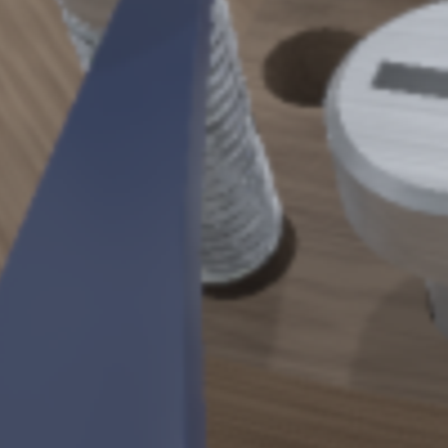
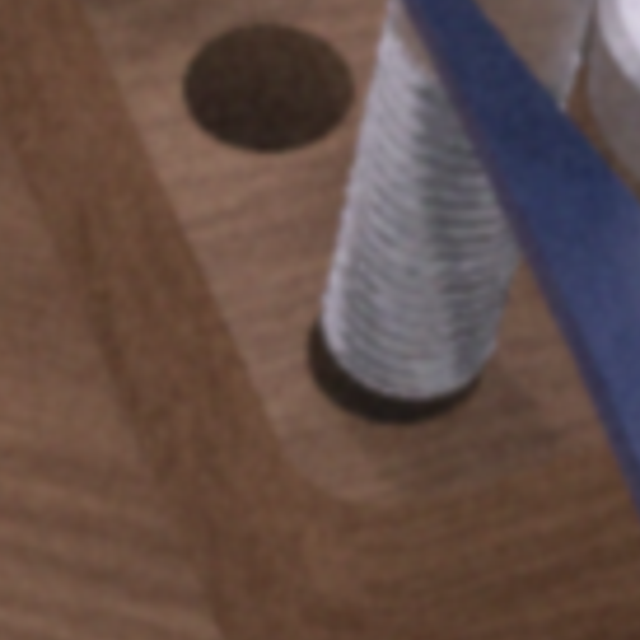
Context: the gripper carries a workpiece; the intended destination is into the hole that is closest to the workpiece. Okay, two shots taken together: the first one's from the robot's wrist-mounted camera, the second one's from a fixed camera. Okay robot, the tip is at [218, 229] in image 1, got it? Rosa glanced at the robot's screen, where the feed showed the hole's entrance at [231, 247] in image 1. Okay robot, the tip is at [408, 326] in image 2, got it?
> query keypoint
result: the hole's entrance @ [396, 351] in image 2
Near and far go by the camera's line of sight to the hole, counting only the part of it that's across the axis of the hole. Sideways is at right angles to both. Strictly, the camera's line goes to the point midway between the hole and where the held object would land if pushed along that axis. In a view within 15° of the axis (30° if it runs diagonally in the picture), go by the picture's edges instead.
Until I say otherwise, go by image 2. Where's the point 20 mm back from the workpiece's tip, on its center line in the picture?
[434, 226]
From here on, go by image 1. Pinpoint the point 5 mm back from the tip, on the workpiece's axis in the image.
[212, 211]
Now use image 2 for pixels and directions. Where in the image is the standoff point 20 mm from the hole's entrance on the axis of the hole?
[403, 242]
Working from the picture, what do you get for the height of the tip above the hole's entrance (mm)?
7.3
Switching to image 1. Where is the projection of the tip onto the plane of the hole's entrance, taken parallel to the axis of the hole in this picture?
[228, 258]
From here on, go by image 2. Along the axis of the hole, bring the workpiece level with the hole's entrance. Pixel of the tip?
[406, 365]
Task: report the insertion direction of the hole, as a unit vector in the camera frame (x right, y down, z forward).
[-0.09, 0.64, 0.76]
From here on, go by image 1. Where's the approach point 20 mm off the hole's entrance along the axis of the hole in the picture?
[204, 162]
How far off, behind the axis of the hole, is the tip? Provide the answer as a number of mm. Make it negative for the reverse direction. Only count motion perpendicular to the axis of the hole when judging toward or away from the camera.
-2.0
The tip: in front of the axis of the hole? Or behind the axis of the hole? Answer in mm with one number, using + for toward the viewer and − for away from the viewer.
2.0
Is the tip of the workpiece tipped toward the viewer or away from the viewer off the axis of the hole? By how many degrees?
7 degrees away
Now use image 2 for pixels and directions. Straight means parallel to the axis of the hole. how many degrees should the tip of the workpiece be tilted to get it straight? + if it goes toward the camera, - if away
+4°
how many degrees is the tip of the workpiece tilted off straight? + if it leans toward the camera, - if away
-4°
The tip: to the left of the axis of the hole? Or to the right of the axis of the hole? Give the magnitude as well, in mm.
1.2 mm right
